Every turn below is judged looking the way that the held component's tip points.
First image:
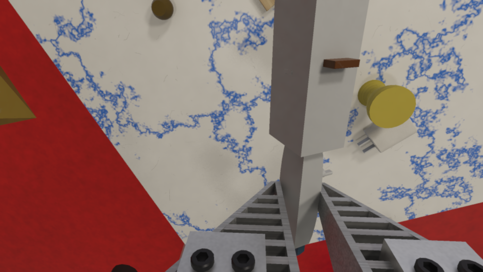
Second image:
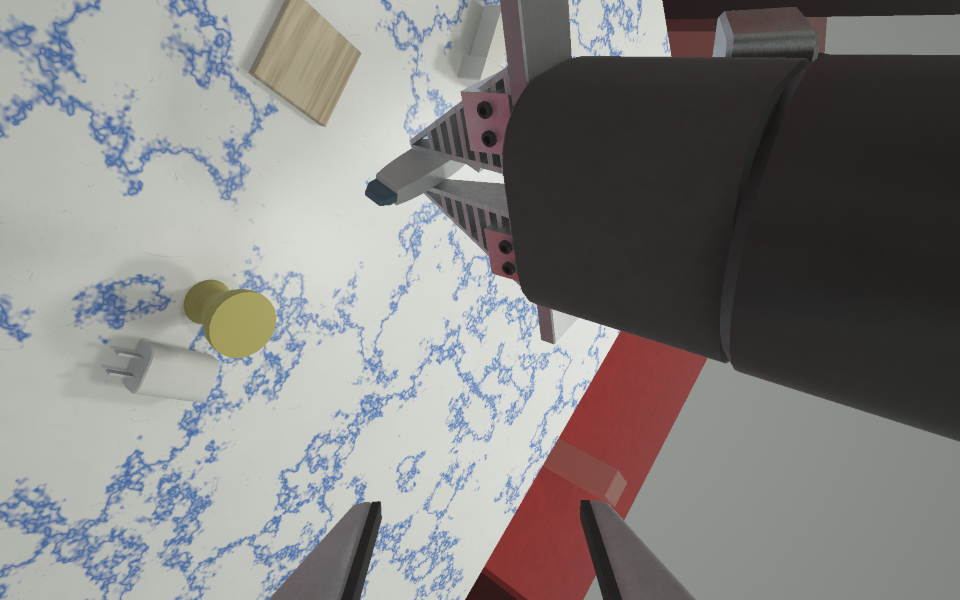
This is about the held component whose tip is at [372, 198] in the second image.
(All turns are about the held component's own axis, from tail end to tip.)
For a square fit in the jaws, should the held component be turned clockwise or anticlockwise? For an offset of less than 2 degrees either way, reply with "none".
Clockwise
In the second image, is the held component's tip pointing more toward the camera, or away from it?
Toward
